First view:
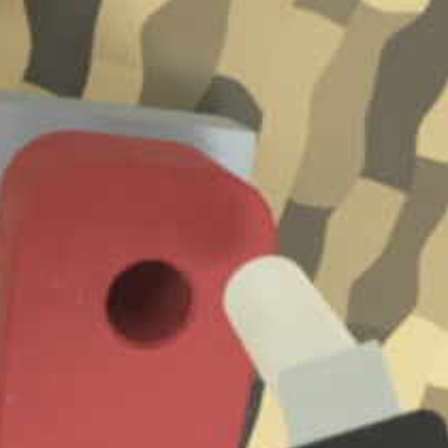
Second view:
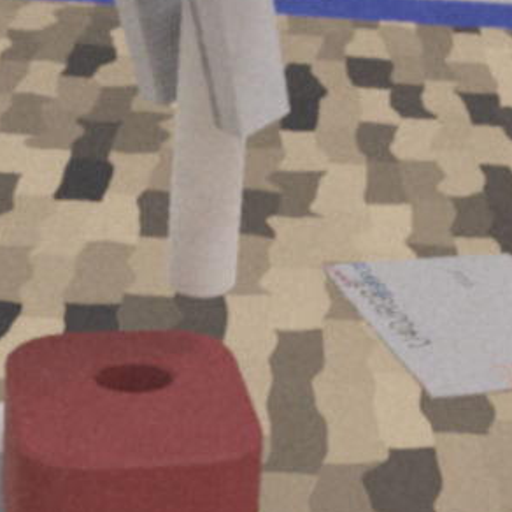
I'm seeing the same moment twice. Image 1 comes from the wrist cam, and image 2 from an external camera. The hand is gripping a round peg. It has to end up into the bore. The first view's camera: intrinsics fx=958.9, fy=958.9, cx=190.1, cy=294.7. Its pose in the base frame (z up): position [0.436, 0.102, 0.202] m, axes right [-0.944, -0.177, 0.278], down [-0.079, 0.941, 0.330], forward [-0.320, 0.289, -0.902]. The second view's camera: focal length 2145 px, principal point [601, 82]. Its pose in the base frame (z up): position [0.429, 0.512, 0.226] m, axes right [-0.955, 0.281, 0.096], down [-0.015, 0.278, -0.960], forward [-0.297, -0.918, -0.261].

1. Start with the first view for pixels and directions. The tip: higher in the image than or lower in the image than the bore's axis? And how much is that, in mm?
5.4 mm higher

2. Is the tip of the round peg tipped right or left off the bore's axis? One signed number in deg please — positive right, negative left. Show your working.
Tip at [265, 295]
10 mm back along its center line: [288, 330]
If it were straight, that would be at [291, 320]
The difference has a component of 2.4 px left
At about 7.0 px/mm, that's 2.4 / 7.0 = 0.3 mm
Its rear end leans asin(0.3 / 10) = 2° that way, so its tip points right
=> 2

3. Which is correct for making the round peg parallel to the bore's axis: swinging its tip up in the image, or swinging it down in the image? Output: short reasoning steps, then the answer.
Tip at [265, 295]
10 mm back along its center line: [288, 330]
If it were straight, that would be at [291, 320]
The difference has a component of 10.3 px down in the image
At about 6.93 px/mm, that's 10.3 / 6.93 = 1.5 mm
Its rear end leans asin(1.5 / 10) = 9° that way, so its tip points up in the image
=> Down
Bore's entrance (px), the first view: [150, 303]
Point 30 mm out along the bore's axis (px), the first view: [207, 383]
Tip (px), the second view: [200, 279]
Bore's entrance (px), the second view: [133, 375]
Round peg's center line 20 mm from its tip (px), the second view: [207, 182]
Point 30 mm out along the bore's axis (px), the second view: [140, 217]
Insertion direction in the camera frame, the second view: [-0.10, 0.96, 0.26]
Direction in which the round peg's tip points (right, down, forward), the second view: [-0.13, 0.91, 0.40]
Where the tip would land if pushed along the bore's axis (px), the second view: [196, 356]
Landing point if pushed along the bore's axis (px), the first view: [232, 263]

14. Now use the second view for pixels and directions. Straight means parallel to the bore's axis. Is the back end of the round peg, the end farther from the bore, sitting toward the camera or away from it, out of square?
Toward the camera

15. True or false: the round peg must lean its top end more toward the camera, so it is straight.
False
